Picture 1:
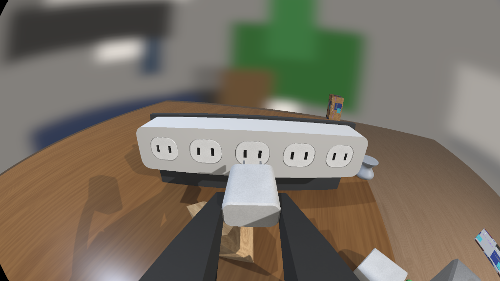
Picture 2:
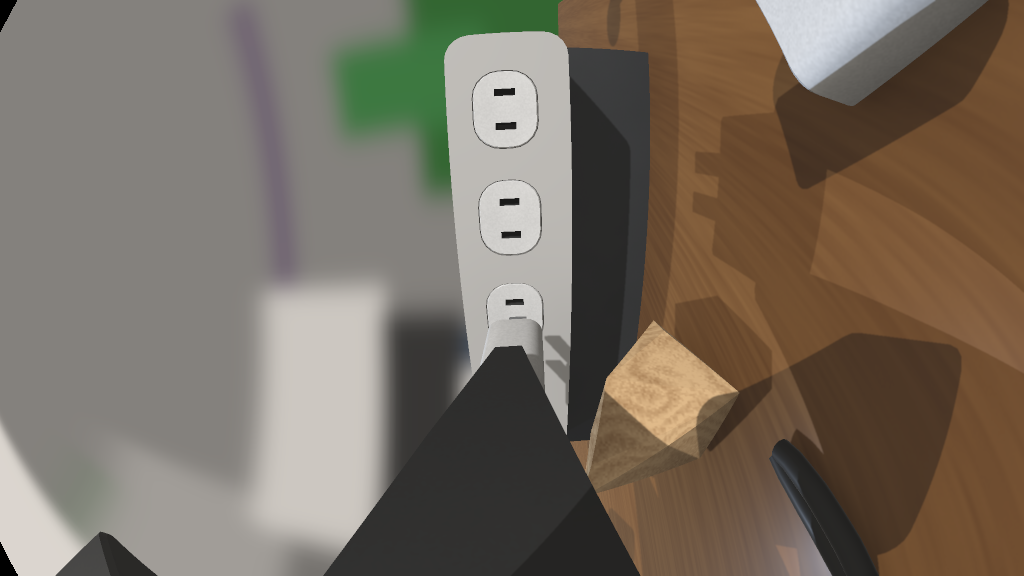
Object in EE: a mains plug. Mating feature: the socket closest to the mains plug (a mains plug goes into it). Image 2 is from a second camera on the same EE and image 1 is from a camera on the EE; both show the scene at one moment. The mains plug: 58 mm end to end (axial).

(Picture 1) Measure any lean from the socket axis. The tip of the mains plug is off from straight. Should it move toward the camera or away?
toward
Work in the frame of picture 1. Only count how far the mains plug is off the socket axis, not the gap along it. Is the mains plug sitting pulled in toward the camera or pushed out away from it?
Pushed out away from the camera, 2 mm.
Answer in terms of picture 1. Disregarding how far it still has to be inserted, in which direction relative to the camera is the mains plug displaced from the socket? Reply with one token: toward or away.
away
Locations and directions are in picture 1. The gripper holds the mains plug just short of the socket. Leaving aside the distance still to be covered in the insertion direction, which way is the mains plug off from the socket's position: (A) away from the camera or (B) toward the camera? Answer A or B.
A
